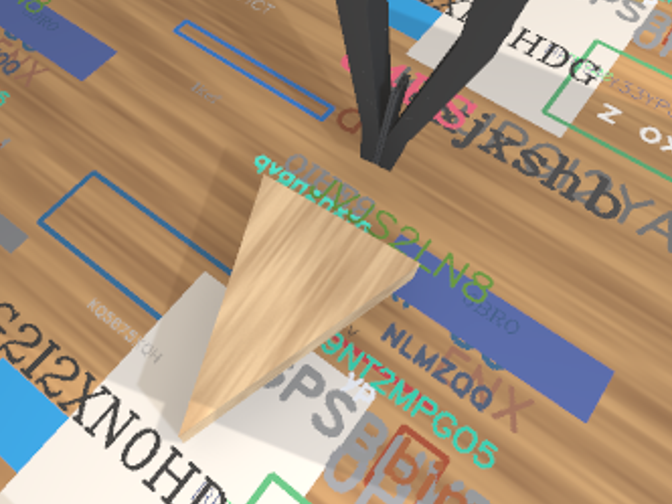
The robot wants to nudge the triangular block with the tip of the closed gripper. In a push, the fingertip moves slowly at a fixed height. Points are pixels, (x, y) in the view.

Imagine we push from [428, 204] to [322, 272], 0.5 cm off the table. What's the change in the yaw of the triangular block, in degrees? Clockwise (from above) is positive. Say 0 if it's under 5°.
0
